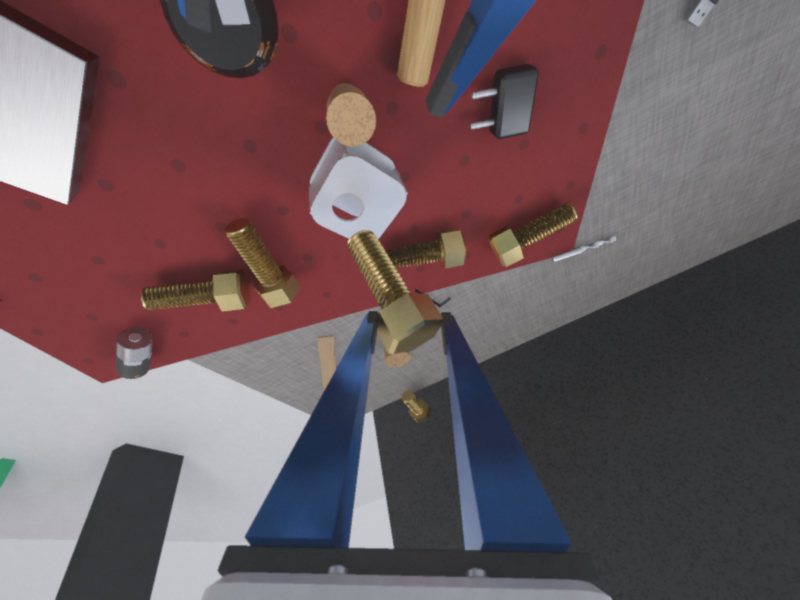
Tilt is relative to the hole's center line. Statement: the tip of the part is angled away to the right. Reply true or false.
false
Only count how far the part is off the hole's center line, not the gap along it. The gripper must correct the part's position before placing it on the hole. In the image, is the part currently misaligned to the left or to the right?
To the right
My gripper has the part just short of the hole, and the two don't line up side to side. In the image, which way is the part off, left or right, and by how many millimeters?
Right, 4.1 mm
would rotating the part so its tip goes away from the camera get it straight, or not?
yes
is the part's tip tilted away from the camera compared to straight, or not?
no
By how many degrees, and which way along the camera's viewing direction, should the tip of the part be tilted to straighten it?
15.9° away from the camera
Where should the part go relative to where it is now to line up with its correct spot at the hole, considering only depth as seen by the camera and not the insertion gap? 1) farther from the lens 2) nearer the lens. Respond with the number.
2
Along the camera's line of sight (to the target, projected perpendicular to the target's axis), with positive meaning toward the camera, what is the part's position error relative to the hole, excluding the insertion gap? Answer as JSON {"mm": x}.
{"mm": -8.2}
